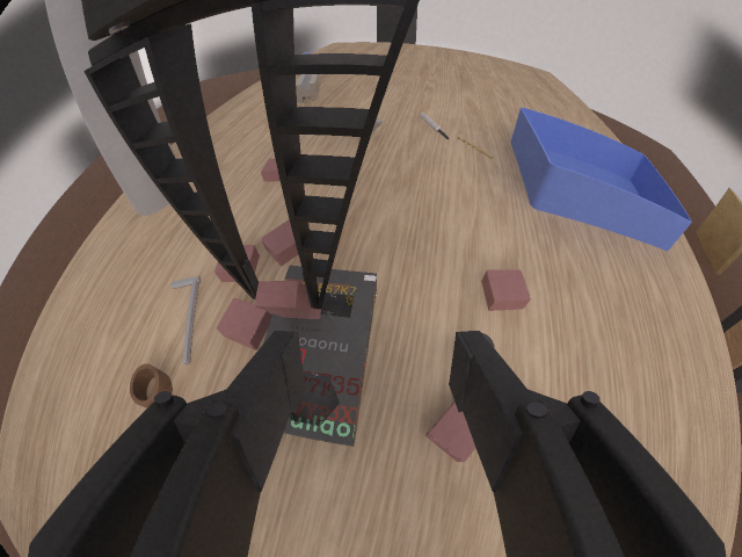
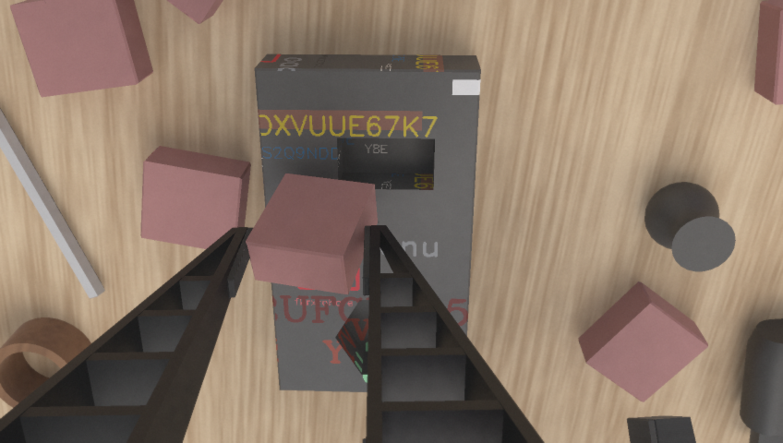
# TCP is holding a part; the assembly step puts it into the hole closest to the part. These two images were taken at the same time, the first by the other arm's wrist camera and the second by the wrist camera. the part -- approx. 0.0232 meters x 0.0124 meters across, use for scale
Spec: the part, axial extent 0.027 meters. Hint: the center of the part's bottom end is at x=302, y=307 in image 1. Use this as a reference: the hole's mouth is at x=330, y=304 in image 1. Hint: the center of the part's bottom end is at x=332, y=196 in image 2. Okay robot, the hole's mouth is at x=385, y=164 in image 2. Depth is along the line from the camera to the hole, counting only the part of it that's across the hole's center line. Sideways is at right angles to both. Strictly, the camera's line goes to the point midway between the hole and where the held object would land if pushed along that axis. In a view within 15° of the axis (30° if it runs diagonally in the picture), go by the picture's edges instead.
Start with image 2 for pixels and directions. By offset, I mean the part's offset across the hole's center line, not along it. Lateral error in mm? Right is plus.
-11.6 mm

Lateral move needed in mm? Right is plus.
11.6 mm

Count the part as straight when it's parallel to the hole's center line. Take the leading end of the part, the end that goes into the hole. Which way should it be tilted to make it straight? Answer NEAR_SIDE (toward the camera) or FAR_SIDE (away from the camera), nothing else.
FAR_SIDE

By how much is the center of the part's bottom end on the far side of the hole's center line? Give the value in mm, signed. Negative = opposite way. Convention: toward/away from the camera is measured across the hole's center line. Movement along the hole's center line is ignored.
9.4

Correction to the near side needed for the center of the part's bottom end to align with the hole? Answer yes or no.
Yes
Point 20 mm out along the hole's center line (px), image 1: x=324, y=284
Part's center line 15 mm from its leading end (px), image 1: x=288, y=300
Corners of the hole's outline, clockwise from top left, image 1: x=312, y=291, x=354, y=295, x=350, y=317, x=306, y=312
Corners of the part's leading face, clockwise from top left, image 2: x=288, y=173, x=373, y=184, x=376, y=219, x=294, y=208
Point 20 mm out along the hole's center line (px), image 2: x=382, y=194
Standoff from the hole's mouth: 5.6 mm
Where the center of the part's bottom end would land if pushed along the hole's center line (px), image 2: x=335, y=188
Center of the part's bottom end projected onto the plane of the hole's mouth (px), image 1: x=304, y=312
